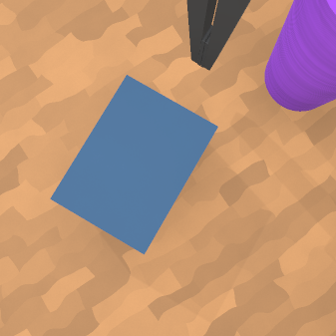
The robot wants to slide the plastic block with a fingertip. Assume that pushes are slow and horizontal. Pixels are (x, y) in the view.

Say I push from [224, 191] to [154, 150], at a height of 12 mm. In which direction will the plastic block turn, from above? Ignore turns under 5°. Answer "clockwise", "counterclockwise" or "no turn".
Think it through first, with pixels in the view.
In the view, it goes mostly left.
The center of mass is at [139, 167].
The push's line passes above the center of mass.
Pushing left, above the center of mass, turns it counterclockwise.
Answer: counterclockwise
